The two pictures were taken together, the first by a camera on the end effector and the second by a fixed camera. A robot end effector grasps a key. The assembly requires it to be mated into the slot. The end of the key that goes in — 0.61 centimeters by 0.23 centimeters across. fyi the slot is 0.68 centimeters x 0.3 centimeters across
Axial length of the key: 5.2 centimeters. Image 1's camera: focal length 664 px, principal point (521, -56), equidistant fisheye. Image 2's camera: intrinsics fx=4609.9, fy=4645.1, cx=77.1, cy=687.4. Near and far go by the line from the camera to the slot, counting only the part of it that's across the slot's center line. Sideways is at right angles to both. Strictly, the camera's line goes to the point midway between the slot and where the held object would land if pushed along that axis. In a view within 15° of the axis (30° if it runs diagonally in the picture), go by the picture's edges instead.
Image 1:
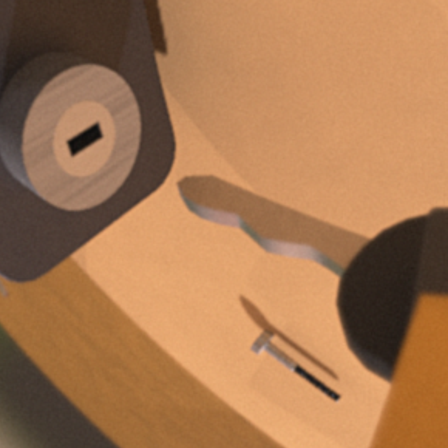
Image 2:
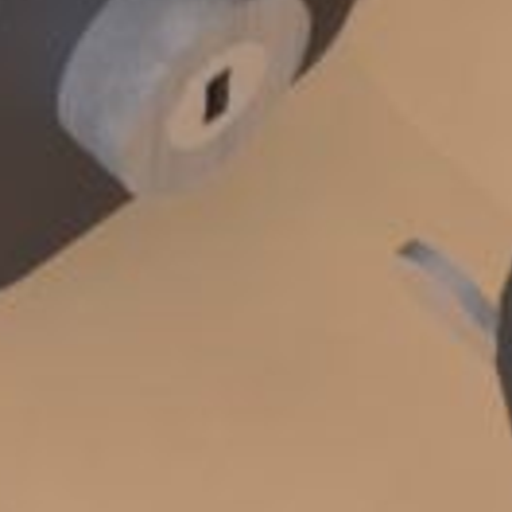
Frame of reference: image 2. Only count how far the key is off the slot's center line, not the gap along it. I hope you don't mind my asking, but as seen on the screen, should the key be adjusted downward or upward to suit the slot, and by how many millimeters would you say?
Downward, 0.9 mm
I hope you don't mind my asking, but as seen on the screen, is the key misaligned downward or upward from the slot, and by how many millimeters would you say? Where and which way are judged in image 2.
Upward, 0.9 mm
